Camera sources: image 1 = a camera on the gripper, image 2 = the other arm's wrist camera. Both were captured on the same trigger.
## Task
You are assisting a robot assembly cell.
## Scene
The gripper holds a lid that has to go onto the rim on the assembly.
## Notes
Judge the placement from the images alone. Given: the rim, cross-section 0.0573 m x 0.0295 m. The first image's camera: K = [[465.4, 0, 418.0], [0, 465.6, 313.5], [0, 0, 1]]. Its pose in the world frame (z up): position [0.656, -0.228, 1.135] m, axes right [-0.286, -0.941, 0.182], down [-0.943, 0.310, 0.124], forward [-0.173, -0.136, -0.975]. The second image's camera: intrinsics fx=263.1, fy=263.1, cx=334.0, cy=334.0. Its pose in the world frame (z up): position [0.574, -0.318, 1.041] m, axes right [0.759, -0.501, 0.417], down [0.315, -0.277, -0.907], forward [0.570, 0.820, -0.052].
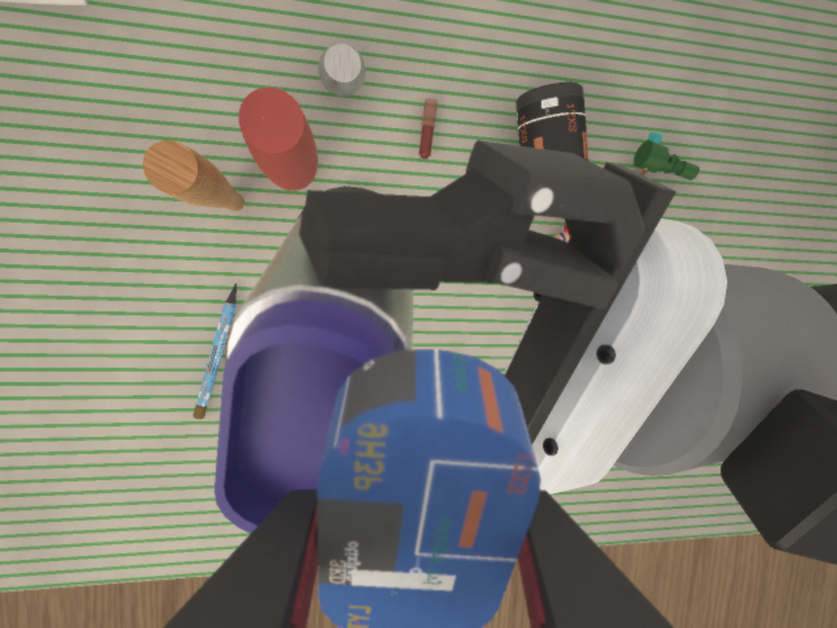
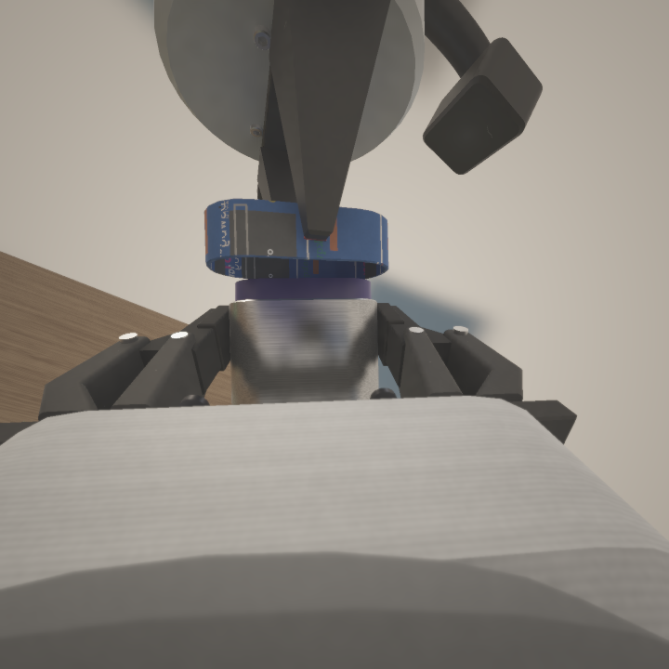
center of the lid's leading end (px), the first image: [418, 476]
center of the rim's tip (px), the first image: [298, 452]
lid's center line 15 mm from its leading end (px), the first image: [418, 550]
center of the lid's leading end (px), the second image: [302, 271]
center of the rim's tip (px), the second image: [304, 284]
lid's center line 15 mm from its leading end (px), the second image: [301, 228]
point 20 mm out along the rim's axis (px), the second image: [303, 238]
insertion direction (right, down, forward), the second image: [0.02, 1.00, 0.01]
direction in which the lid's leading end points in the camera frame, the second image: [0.02, 1.00, 0.01]
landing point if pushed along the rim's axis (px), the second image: [302, 273]
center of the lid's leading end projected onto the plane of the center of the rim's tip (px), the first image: [418, 474]
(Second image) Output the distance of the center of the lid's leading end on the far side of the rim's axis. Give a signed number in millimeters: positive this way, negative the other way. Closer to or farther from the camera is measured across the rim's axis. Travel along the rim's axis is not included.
-23.2
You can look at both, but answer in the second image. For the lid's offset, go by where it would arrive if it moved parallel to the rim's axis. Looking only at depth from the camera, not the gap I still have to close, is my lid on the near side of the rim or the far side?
It's on the near side.
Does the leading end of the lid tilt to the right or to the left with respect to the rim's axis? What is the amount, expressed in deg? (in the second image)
0°
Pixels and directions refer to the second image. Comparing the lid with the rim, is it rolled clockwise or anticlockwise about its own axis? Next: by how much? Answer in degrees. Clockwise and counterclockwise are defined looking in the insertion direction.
anticlockwise, 10°
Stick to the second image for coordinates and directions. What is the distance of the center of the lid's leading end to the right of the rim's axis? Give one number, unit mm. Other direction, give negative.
-0.7
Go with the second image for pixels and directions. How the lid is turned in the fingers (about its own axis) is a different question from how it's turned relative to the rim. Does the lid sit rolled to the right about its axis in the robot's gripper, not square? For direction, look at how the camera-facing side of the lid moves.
no
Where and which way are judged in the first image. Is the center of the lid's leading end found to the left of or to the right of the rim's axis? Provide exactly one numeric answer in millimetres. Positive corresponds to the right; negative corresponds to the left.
23.1
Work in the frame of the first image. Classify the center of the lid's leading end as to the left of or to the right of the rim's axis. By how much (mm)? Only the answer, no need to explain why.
right, 23.1 mm
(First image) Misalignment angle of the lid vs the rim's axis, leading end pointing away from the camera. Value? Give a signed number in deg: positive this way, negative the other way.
0
